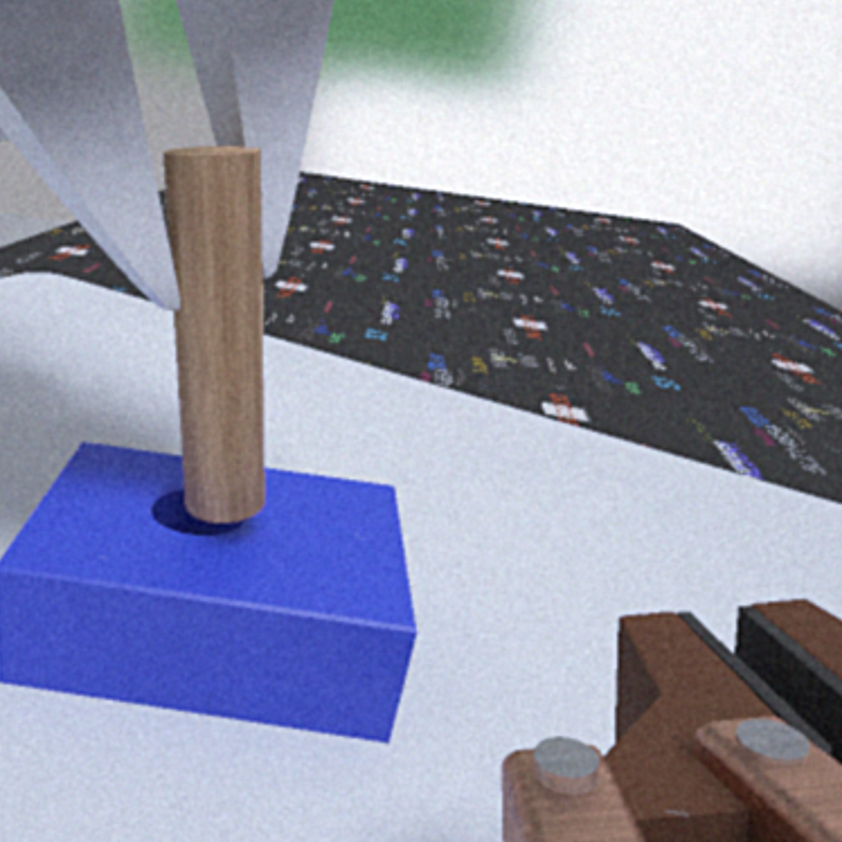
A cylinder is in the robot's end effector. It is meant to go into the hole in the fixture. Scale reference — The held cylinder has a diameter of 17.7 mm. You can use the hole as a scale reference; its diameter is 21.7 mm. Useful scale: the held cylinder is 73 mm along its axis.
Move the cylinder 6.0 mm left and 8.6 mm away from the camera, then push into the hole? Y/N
No. Tilt the cylinder's tail end 7 degrees right, pivoting on its tip. Then make that move, and guide it straight in.
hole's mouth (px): [198, 508]
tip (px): [225, 501]
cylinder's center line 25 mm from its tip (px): [221, 396]
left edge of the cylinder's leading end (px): [185, 501]
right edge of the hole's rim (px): [243, 513]
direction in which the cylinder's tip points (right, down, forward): [0.02, 0.90, 0.44]
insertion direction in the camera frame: [-0.11, 0.89, 0.43]
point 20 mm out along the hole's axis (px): [205, 431]
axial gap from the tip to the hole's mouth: 7.5 mm
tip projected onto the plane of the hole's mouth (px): [222, 530]
